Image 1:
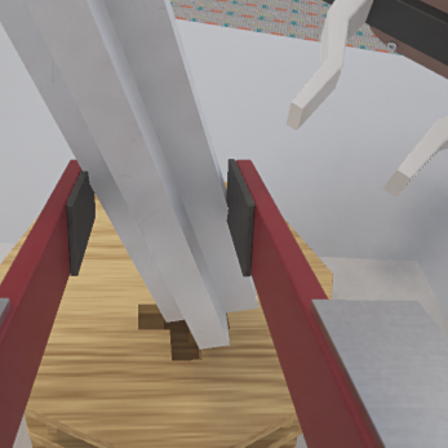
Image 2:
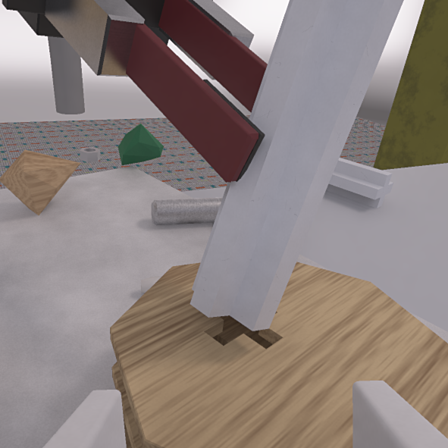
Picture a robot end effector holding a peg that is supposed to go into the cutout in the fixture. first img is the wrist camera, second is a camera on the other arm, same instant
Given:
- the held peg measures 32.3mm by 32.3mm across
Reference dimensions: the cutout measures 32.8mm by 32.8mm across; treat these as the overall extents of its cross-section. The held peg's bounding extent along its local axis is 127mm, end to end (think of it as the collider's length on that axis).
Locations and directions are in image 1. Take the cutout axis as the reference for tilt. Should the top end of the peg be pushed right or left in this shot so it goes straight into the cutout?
Right.
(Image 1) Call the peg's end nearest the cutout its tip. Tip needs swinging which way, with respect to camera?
Toward the camera.
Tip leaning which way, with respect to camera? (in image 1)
Away from the camera.
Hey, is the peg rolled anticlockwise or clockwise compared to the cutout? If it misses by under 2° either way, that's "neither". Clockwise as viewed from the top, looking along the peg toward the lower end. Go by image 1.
clockwise
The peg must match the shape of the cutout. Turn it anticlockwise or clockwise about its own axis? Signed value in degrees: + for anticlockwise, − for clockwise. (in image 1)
3
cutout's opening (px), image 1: (183, 316)
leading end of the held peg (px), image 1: (210, 302)
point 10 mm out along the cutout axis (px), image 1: (185, 300)
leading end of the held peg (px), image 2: (228, 308)
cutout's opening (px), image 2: (242, 321)
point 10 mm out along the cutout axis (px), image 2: (245, 301)
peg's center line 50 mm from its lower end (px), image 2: (277, 178)
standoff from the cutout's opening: 10.1 mm
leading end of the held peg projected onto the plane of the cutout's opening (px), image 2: (225, 328)
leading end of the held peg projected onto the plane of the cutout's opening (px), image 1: (207, 318)
